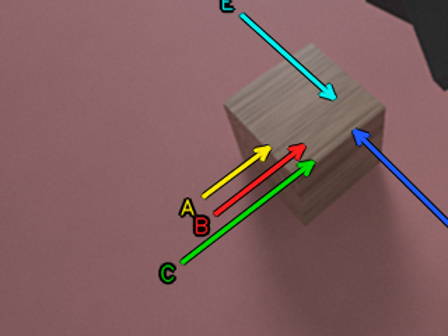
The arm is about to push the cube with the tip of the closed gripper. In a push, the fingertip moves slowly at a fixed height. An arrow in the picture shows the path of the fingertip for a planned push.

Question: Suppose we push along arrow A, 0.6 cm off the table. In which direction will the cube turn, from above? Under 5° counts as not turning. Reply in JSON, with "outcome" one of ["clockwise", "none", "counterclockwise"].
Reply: {"outcome": "clockwise"}
